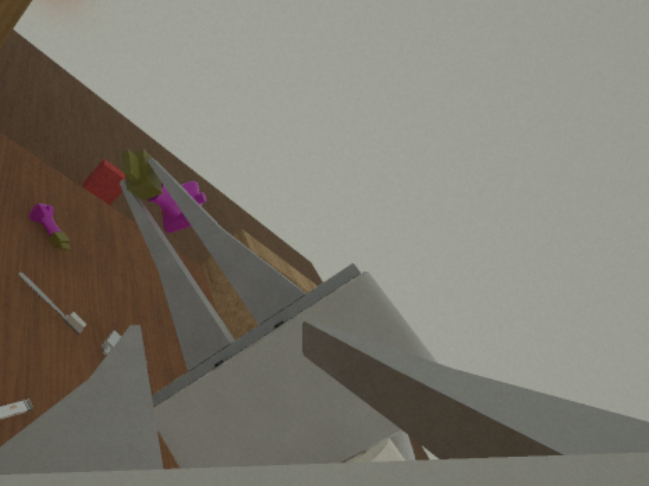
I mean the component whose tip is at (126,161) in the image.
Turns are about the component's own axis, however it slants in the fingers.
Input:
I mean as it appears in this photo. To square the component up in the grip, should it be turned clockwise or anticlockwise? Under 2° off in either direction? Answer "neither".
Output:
anticlockwise

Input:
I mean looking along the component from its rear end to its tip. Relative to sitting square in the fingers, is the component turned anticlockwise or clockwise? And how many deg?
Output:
20° anticlockwise

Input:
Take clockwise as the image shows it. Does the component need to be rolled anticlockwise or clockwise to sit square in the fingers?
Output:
anticlockwise

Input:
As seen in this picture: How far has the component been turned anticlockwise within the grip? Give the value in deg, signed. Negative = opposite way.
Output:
-20
